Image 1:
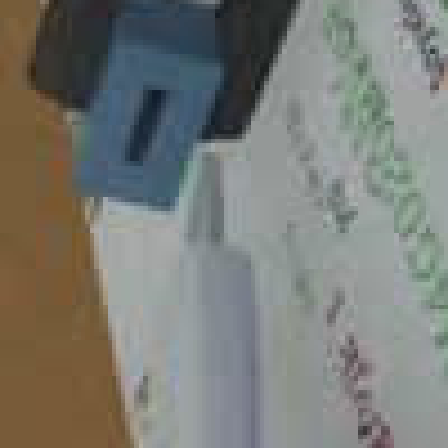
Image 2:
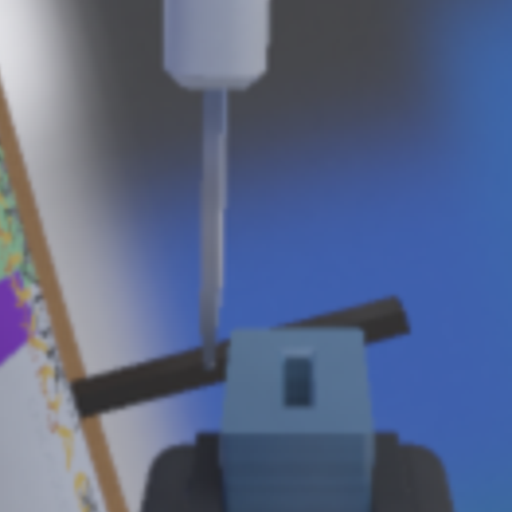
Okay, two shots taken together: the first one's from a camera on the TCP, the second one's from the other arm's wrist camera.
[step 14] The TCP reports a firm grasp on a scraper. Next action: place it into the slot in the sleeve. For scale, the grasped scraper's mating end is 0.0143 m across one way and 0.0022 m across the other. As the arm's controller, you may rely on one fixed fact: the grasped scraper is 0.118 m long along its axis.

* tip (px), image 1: (203,164)
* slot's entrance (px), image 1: (145,129)
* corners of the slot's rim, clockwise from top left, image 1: (149,89), (168,94), (142,168), (123,164)
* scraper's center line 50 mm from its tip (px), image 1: (202,337)
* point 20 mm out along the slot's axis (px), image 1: (147,191)
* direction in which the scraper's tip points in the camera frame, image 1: [0.02, -0.67, 0.75]
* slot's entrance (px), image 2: (297,376)
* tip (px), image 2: (210,363)
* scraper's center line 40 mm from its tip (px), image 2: (216,65)
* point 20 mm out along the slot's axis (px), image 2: (297,231)
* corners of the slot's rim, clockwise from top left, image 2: (284,351), (309,351), (310,404), (283,404)
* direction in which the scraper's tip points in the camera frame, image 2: [-0.05, 0.90, 0.43]
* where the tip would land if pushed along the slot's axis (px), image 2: (210,364)
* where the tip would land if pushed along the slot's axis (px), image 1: (203,163)
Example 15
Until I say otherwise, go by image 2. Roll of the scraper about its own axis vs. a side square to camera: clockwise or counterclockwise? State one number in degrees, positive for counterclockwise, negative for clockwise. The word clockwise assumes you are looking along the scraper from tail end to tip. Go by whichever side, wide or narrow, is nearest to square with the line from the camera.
-2
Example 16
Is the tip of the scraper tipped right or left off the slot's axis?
left
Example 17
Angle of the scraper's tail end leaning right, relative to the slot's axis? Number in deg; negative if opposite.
3
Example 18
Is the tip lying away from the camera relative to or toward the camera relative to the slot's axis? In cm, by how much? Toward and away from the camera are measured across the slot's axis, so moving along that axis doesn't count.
away, 0.41 cm
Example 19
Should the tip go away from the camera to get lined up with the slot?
no
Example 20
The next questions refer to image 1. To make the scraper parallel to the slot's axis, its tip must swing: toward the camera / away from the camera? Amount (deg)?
toward, 1 degree
